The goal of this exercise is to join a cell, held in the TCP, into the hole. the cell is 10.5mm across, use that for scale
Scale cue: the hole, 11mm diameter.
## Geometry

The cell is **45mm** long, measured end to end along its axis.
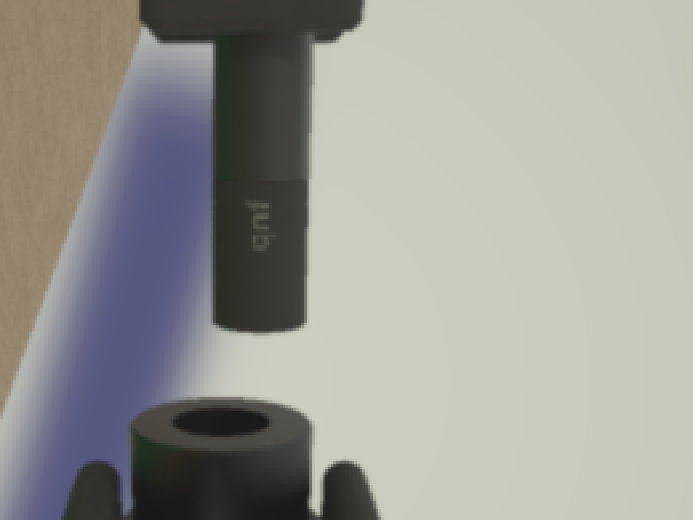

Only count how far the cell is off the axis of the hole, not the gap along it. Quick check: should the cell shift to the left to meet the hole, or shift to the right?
It should shift to the left.
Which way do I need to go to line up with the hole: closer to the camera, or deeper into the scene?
Closer to the camera.
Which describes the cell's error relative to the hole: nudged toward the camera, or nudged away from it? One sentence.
It's nudged away from the camera.
